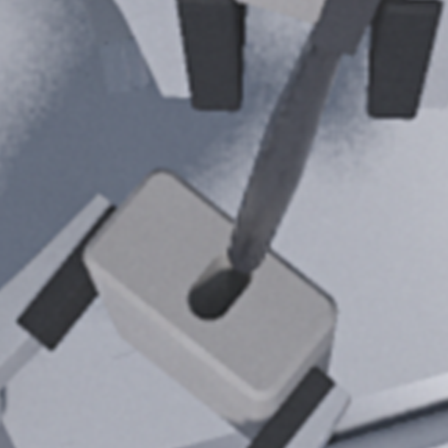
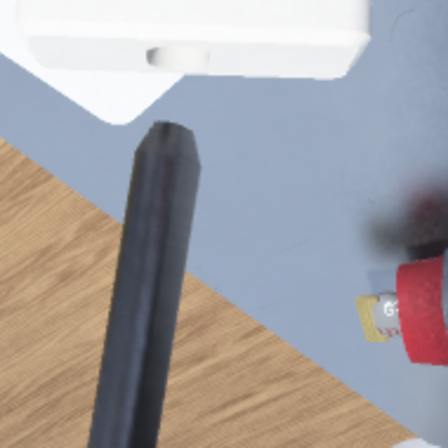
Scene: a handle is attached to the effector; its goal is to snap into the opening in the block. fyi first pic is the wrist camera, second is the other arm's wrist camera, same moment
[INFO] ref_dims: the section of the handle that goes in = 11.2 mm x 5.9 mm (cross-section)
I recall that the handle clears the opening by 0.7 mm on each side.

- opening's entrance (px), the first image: (220, 286)
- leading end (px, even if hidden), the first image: (248, 241)
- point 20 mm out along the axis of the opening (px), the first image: (215, 252)
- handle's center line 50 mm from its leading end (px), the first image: (280, 162)
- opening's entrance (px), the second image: (177, 58)
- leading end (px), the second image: (174, 127)
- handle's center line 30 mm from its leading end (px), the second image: (134, 375)
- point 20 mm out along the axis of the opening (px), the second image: (172, 232)
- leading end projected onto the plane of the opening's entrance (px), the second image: (175, 70)
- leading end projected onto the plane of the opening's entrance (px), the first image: (249, 253)

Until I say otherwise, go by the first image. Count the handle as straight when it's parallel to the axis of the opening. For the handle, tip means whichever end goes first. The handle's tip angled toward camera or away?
away

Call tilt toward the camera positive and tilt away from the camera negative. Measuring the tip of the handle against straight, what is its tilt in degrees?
-5°

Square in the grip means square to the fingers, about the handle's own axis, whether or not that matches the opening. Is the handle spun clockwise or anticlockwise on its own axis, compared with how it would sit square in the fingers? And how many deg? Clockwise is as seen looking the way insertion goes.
clockwise, 13°

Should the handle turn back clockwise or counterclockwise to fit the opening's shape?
clockwise

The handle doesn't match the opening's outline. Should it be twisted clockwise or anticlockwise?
clockwise

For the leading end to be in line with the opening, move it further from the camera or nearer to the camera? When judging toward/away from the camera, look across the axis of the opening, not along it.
nearer

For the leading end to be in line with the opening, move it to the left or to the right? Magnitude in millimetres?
left, 5.2 mm

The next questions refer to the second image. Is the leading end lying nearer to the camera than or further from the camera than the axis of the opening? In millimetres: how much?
further, 7.1 mm
